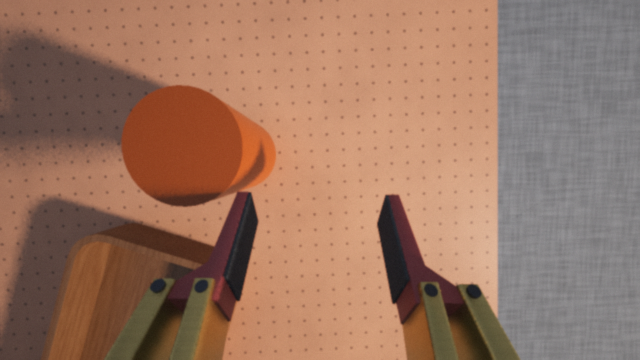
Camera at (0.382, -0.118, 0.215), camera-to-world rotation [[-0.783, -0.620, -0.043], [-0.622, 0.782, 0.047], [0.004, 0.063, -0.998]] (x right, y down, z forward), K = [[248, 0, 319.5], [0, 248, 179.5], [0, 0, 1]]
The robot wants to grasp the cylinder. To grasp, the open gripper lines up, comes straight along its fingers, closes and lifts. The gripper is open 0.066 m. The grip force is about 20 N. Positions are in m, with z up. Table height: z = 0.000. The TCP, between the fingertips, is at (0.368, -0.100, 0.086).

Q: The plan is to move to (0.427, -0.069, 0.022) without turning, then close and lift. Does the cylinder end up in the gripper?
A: Yes.
